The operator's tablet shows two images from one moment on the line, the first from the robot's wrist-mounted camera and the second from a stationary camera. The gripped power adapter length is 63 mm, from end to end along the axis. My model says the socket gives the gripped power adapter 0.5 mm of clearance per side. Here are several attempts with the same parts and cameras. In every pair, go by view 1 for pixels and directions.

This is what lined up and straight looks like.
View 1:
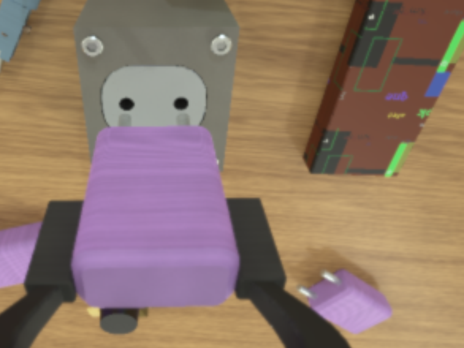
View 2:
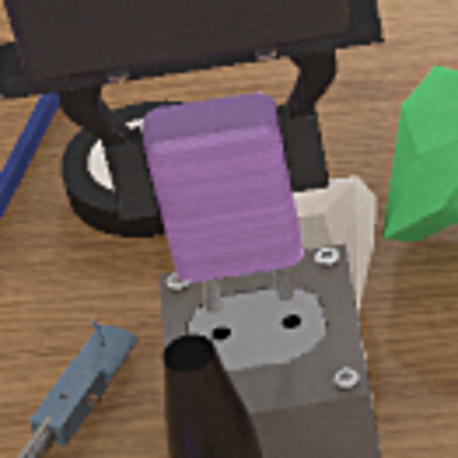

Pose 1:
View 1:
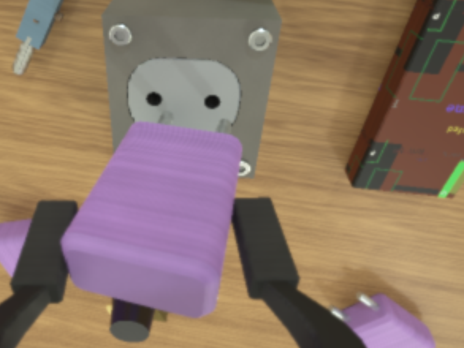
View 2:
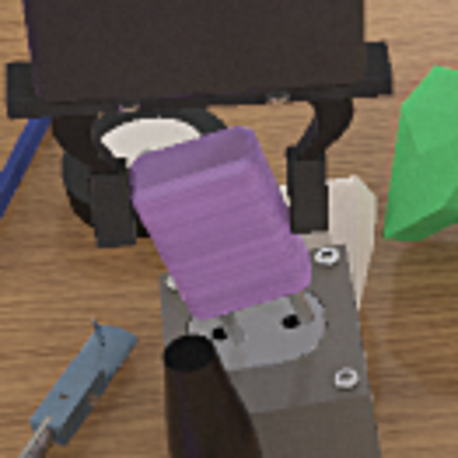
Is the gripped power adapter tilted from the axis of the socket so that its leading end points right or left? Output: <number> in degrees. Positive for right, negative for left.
+9.9
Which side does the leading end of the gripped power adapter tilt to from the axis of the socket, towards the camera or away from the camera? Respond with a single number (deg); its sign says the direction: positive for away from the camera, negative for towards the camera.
-0.3
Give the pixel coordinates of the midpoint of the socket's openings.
[183, 100]
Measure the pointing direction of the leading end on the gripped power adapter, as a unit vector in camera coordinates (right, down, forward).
[0.26, -0.55, 0.79]

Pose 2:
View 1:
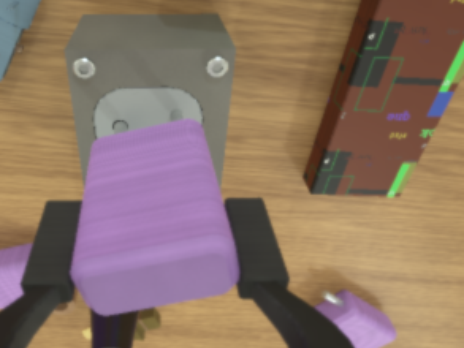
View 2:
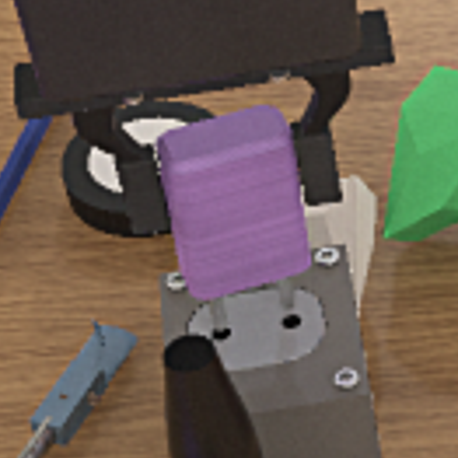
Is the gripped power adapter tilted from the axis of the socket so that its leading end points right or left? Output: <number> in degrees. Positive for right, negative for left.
-2.0
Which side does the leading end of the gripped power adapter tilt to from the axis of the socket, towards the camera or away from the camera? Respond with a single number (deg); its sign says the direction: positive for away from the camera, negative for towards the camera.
-0.2
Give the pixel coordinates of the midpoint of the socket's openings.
[148, 126]
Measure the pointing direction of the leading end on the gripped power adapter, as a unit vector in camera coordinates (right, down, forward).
[-0.06, -0.55, 0.84]
